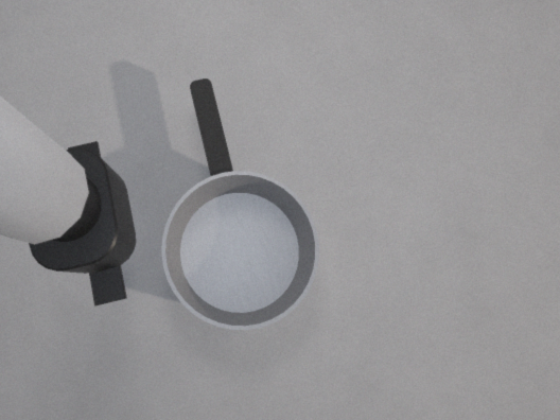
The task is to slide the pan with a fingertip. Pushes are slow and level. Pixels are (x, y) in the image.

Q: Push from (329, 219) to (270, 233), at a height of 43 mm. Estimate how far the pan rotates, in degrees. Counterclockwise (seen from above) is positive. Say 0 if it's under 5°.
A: 0
